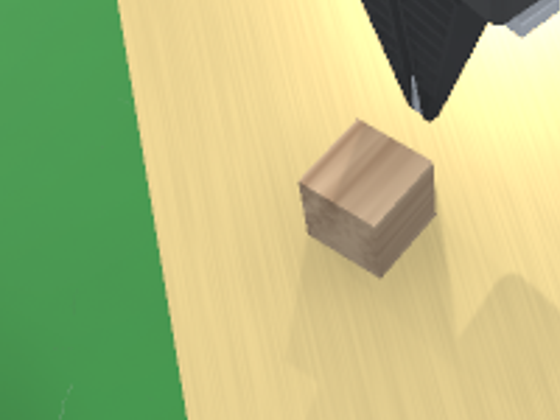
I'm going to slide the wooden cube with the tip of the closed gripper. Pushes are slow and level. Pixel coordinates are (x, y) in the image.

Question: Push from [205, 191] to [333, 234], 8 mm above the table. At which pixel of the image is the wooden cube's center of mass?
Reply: [369, 198]

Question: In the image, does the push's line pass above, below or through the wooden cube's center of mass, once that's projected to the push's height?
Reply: Below it

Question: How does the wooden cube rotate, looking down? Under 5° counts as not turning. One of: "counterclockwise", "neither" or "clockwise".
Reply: counterclockwise
